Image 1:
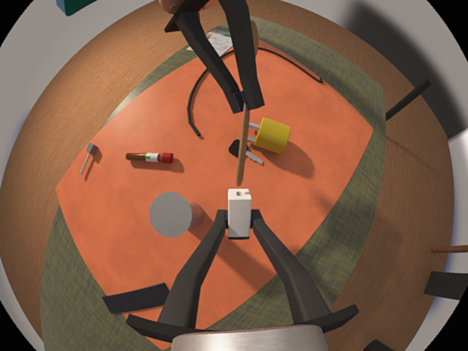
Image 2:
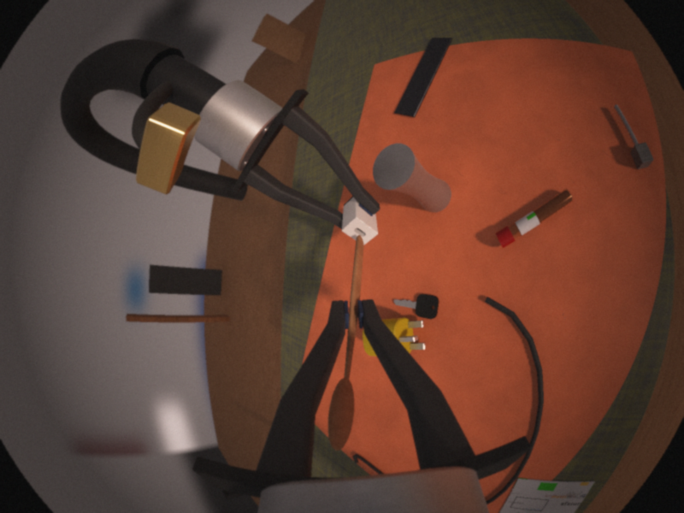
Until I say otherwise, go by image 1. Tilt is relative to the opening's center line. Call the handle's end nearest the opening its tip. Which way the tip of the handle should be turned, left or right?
It should be turned to the right.
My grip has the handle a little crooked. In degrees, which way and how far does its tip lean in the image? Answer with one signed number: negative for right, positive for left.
5°
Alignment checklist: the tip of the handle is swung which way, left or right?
left
